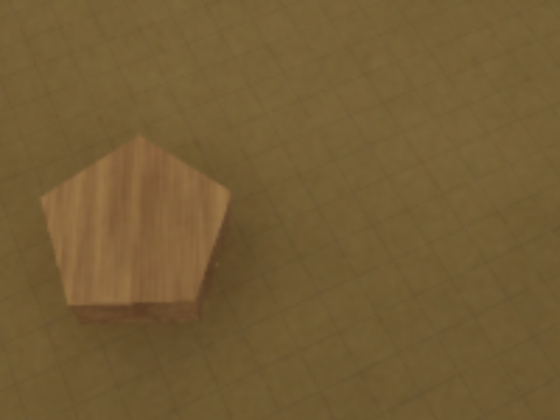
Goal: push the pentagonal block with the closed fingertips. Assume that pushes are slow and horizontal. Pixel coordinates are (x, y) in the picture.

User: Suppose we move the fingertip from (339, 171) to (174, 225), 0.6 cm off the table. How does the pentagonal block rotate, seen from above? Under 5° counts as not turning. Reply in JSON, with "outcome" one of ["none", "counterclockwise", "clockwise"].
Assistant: {"outcome": "none"}

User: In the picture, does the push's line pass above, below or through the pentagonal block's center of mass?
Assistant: Through it

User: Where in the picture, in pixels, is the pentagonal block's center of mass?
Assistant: (139, 236)

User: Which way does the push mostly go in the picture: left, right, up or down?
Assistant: left
